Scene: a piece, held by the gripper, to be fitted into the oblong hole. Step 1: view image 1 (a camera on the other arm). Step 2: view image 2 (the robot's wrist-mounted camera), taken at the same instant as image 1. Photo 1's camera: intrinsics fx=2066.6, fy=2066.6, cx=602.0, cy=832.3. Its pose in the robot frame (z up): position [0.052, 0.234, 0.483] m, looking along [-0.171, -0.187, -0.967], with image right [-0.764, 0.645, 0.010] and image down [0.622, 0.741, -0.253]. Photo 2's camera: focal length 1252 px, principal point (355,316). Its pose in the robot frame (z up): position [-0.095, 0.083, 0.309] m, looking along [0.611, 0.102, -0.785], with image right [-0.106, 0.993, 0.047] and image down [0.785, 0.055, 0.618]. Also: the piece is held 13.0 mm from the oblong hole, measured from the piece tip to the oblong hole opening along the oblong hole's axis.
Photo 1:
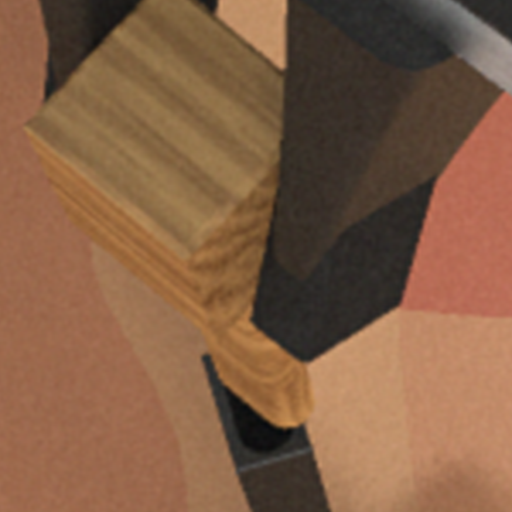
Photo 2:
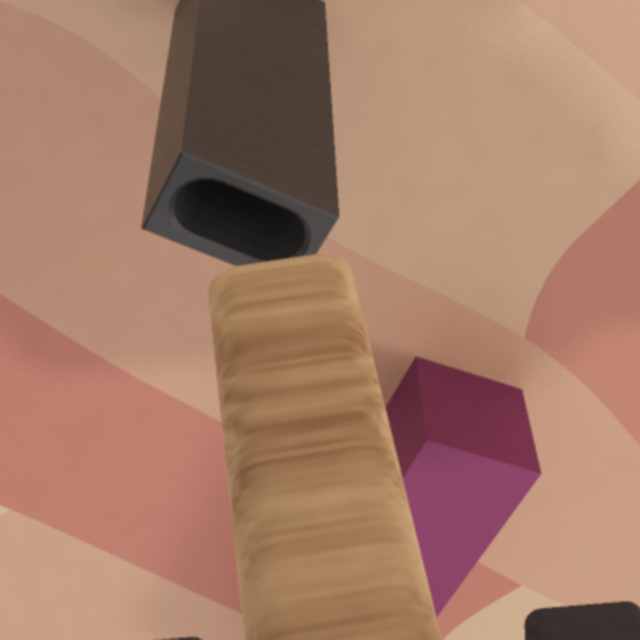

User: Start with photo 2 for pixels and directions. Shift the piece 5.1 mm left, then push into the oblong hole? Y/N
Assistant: No. Swing the piece's tail end 6.6° left and 3.4° closer to the camera, pivoting on its leading end. Turn it 32.3° clockwise, as seen from its tail end. Then make that move, and guide it straight in.
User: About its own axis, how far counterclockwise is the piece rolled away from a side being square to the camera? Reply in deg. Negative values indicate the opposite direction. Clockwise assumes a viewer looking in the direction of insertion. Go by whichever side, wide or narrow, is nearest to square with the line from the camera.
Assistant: -1.7
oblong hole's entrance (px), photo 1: (256,401)
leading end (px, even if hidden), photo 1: (266,384)
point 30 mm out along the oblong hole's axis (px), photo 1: (225,308)
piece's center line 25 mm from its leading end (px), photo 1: (245,323)
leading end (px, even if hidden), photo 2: (280,285)
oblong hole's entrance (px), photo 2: (240,224)
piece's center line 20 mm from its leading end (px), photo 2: (301,405)
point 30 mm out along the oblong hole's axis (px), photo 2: (233,380)
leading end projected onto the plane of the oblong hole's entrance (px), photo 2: (280,223)
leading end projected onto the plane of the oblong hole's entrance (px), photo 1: (278,421)
